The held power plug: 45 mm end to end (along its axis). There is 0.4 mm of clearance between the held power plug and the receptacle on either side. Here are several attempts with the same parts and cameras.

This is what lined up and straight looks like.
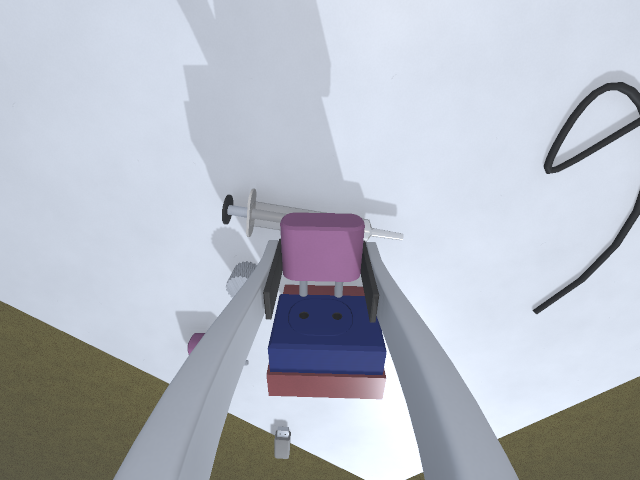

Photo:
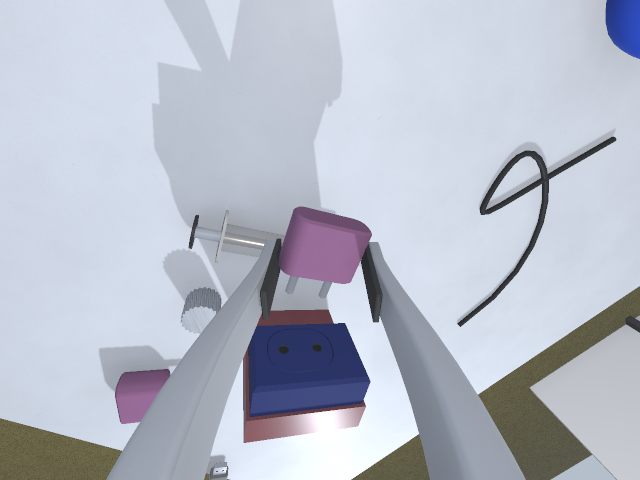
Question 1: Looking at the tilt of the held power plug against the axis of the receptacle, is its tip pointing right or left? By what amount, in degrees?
left, 8 degrees

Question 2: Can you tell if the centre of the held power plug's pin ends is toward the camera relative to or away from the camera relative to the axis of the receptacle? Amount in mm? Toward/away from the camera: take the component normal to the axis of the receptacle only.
away, 9.5 mm

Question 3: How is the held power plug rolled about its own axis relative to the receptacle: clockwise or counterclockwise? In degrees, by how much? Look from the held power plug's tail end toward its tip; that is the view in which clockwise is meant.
clockwise, 1 degree

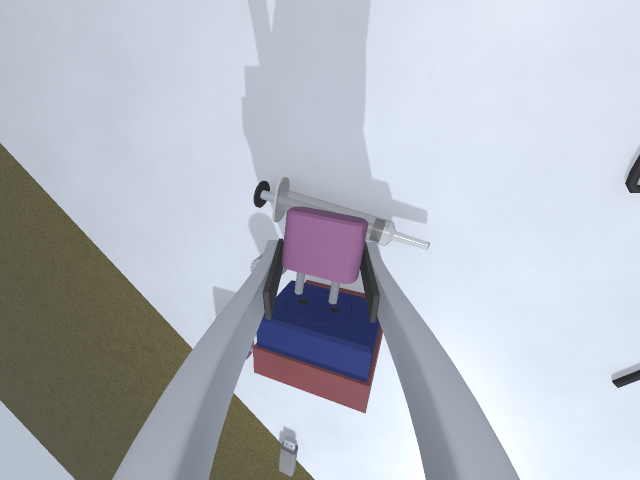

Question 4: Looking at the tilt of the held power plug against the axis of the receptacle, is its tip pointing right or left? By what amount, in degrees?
left, 5 degrees

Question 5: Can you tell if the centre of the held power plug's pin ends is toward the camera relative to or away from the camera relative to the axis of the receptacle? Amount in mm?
toward, 5.6 mm

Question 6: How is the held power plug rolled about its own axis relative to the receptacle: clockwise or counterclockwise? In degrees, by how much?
counterclockwise, 2 degrees

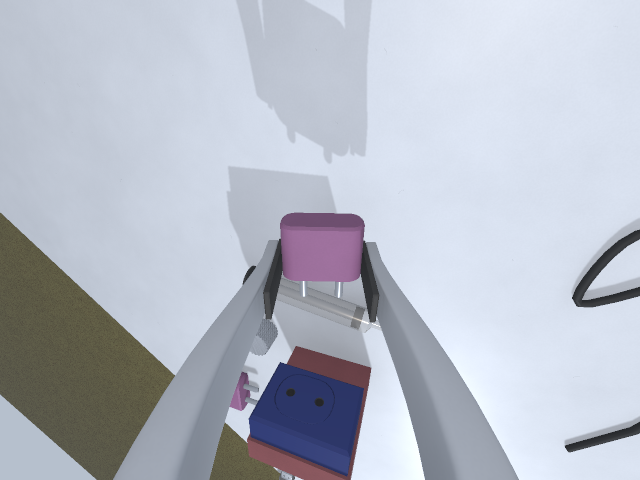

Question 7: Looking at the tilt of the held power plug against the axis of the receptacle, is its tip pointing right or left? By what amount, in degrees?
right, 1 degree

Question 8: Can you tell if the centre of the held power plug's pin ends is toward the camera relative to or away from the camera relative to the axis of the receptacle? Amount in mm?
away, 9.7 mm

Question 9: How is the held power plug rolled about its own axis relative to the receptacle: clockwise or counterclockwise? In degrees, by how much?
counterclockwise, 17 degrees
